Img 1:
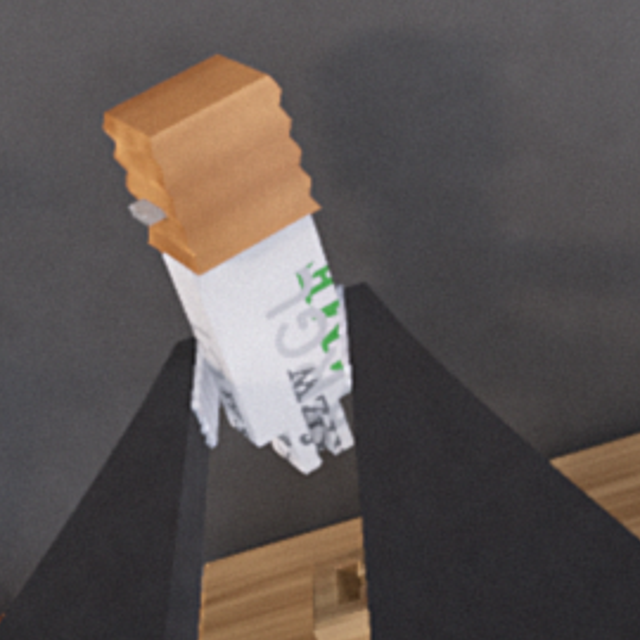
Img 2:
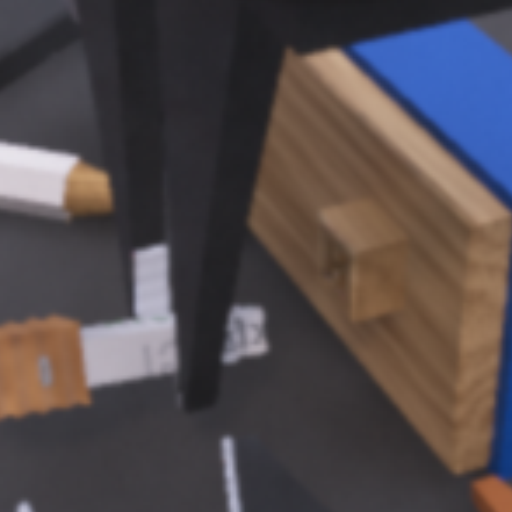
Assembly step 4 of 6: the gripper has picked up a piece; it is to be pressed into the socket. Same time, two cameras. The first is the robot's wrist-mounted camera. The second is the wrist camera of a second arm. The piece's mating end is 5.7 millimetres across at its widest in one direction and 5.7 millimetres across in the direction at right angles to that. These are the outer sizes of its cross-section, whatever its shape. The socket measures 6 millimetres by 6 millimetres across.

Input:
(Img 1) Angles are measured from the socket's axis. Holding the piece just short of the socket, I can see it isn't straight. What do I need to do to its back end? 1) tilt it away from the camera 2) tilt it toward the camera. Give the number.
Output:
1
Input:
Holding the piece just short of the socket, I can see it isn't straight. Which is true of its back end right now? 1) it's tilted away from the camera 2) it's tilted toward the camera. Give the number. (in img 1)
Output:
2
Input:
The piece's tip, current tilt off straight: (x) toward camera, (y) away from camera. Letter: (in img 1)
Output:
y
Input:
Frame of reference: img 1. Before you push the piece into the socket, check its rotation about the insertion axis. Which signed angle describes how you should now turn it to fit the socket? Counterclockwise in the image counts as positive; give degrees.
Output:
-28.9°
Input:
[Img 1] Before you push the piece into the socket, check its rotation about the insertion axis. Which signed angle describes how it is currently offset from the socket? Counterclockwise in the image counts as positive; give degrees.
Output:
+28.9°
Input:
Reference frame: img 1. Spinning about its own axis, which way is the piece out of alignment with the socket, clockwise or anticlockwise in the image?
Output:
It's out anticlockwise.
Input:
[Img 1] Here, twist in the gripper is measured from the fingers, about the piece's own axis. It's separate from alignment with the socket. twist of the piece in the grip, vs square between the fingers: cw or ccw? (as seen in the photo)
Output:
ccw
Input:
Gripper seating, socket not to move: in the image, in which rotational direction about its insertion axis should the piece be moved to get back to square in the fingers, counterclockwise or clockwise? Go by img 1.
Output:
Clockwise
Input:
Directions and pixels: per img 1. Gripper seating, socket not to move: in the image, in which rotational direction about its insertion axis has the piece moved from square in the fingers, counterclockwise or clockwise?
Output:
Counterclockwise
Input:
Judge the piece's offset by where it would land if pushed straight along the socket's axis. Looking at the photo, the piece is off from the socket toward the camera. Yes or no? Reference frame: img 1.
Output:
No
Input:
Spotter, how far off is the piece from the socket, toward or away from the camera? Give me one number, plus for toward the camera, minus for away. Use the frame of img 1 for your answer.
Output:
-5.9 mm
